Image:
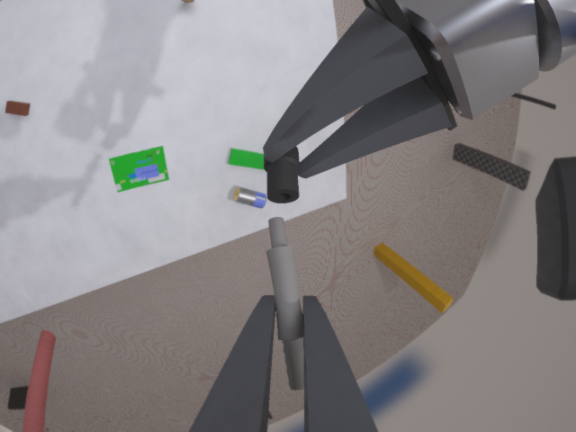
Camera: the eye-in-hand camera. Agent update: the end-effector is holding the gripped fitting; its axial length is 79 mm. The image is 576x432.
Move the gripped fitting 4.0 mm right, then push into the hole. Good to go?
No. Swing the gripped fitting's tail end 5° left, pivoting on its tip. Then make that move, and push it straight in.
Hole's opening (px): (283, 196)
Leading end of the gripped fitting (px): (275, 219)
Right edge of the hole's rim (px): (291, 196)
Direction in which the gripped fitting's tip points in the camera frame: [-0.14, -0.92, 0.37]
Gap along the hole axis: 12.2 mm
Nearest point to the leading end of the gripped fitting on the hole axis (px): (284, 219)
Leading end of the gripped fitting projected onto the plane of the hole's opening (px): (275, 197)
